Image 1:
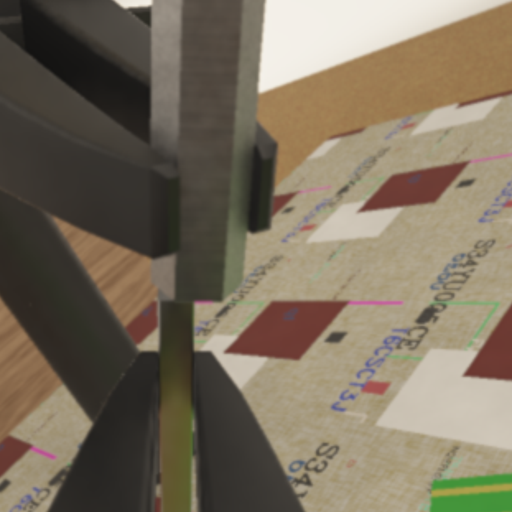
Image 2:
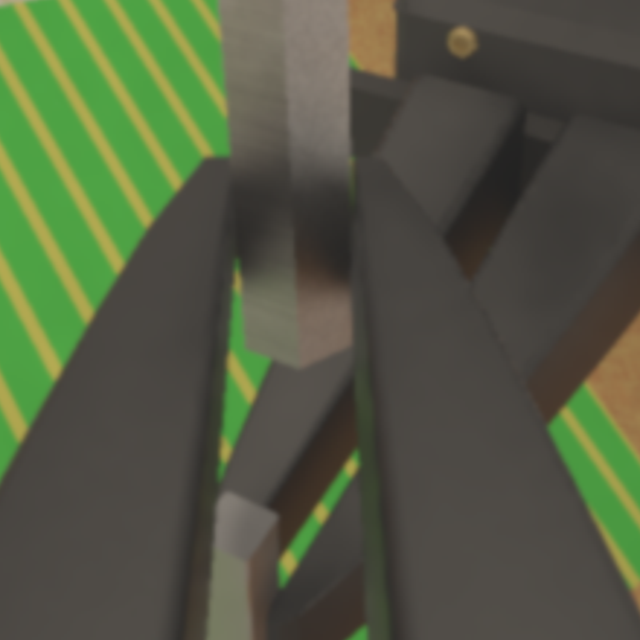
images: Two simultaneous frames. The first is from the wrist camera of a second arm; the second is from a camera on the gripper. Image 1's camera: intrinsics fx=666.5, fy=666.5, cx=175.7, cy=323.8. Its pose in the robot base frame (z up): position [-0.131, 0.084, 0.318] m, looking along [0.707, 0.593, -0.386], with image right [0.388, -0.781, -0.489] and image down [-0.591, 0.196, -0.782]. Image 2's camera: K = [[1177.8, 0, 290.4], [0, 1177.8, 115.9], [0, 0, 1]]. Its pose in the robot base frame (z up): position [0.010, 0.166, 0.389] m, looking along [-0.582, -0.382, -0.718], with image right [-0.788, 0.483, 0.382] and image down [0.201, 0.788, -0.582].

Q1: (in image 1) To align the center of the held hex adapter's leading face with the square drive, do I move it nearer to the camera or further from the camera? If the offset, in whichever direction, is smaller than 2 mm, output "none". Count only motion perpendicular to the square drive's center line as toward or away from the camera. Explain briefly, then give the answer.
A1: Image 1: leading end at [196, 284], square drive at [176, 291]
Image 2: leading end at [297, 328], square drive at [236, 525]
Let g be the gap along the axis, d the offset away from image 1's camera, and s the offset to the right in image 1
s ≈ 3.2 mm
In image 1 it looks 1.1 mm out along the axis: 0.89 g + 0.45 d - 0.01 s = 1.1
In image 2 it looks 19.5 mm out along the axis: 0.62 g - 0.64 d + 0.46 s = 19.5
Solving: g = 10.4 mm, d = -18.1 mm
Answer: further
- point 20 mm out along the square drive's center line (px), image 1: [176, 178]
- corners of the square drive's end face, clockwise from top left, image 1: [158, 283], [194, 283], [195, 300], [157, 300]
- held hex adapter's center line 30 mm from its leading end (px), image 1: [206, 57]
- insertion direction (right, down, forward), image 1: [0.00, 0.87, 0.50]
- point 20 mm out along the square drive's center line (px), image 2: [226, 382]
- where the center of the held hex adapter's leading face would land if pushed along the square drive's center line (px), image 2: [299, 397]
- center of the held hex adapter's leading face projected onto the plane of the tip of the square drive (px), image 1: [195, 347]
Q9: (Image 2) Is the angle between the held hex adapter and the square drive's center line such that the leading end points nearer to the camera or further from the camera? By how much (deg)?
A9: nearer, 1°
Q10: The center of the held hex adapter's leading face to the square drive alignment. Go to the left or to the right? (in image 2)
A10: left
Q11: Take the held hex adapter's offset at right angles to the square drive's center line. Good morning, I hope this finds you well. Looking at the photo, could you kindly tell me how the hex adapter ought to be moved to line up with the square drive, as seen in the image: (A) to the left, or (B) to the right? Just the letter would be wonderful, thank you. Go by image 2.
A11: A
